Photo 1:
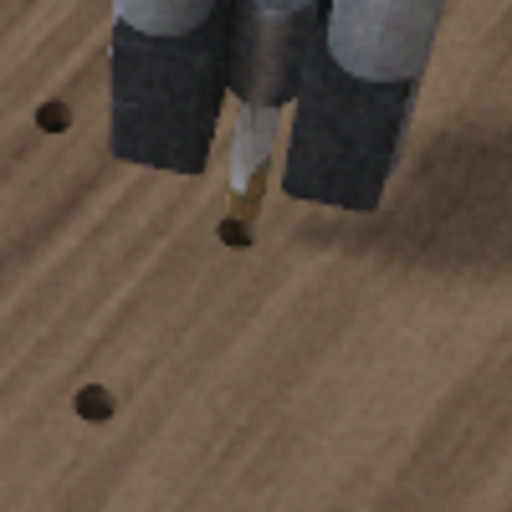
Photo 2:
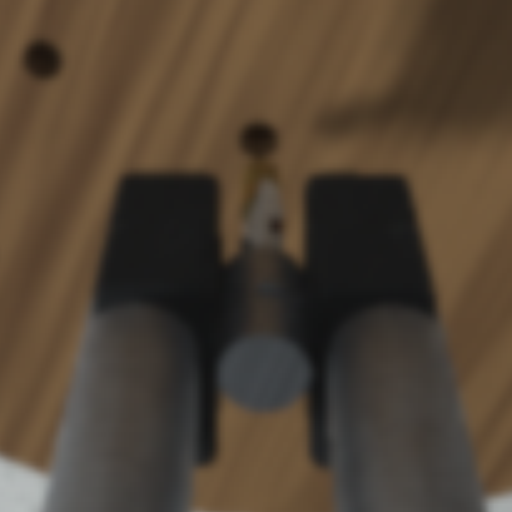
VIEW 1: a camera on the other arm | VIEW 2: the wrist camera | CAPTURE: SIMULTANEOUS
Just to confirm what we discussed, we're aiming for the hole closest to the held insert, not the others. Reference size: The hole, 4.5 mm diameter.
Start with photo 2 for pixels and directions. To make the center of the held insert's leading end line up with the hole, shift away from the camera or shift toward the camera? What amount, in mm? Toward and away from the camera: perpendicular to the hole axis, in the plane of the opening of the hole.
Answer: Toward, 1 mm
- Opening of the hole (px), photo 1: (238, 231)
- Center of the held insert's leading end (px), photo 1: (243, 206)
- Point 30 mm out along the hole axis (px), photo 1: (264, 59)
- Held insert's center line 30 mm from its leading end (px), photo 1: (274, 18)
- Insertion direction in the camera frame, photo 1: [-0.01, 0.43, 0.90]
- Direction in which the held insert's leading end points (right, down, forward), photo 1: [-0.03, 0.45, 0.89]
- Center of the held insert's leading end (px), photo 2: (260, 175)
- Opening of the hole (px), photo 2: (258, 140)
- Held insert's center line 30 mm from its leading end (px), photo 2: (263, 336)
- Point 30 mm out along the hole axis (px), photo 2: (258, 288)
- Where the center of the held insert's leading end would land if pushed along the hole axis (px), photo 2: (260, 148)
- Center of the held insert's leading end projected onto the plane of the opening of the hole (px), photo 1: (238, 239)
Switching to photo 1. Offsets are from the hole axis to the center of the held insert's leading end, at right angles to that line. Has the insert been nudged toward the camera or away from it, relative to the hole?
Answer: Toward it
